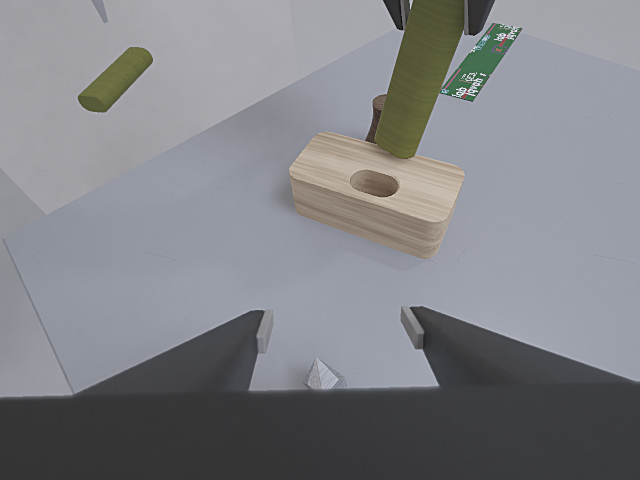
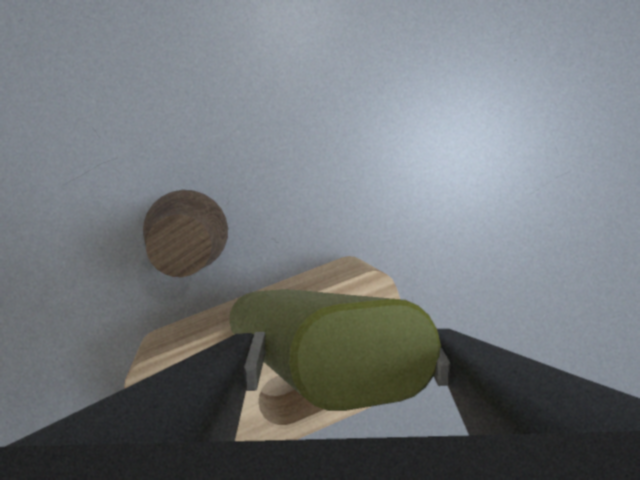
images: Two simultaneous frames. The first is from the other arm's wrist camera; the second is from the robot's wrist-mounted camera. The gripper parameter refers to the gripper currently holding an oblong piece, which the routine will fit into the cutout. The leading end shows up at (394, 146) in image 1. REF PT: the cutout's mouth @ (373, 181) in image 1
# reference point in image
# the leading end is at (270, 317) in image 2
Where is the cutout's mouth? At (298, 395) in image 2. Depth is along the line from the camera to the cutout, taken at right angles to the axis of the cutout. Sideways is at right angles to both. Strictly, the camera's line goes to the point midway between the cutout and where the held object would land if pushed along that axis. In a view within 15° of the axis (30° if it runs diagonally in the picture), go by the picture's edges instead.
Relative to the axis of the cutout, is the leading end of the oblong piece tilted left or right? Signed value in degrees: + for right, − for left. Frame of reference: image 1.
-11
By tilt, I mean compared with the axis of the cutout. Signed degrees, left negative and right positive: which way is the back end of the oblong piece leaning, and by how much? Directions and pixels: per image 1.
+11°
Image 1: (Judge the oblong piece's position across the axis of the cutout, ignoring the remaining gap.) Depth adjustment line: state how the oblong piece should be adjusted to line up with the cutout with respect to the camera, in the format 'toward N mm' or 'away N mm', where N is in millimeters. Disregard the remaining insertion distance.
toward 32.1 mm
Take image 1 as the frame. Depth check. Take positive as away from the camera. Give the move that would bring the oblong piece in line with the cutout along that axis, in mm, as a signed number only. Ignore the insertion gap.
-32.1
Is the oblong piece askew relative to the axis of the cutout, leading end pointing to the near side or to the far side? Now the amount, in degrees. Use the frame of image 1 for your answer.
6° to the near side
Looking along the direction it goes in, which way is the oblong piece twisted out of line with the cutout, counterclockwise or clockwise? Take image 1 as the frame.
It's twisted 17° clockwise out of line.
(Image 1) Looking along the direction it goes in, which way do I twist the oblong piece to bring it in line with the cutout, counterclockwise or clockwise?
Twist it 17° counterclockwise.
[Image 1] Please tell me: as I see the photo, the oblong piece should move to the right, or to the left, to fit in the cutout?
To the left
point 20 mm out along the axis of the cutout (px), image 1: (375, 157)
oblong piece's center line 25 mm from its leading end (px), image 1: (405, 113)
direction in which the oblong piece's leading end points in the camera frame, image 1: [-0.13, 0.65, 0.75]
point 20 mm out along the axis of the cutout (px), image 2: (308, 419)
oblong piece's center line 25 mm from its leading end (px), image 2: (286, 322)
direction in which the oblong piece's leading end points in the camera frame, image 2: [-0.29, 0.07, 0.95]
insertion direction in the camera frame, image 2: [-0.21, -0.12, 0.97]
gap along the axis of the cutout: 2.5 mm
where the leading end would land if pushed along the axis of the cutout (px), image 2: (270, 315)
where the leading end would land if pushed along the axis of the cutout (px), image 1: (393, 149)
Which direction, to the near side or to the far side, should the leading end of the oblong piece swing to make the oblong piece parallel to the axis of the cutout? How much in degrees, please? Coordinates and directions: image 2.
9° to the near side
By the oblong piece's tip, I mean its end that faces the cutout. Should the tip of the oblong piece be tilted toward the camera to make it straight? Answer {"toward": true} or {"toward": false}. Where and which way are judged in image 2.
{"toward": true}
